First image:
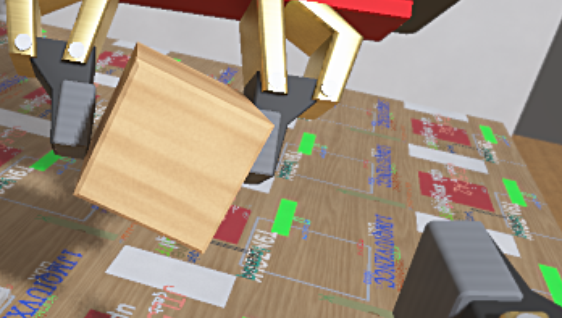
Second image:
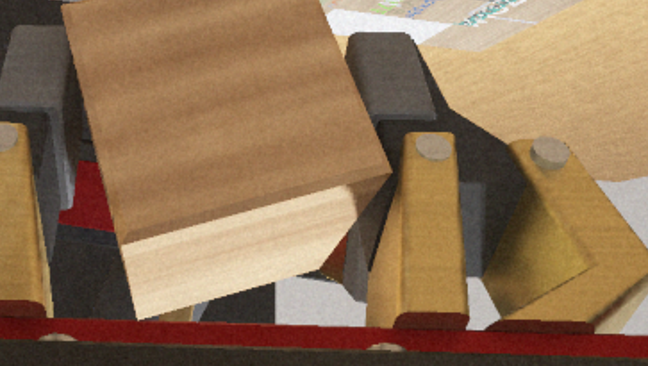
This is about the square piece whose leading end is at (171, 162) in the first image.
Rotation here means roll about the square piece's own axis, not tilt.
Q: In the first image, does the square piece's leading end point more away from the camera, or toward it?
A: Toward
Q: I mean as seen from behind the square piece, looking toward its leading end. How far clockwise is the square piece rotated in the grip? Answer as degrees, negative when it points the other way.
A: -17
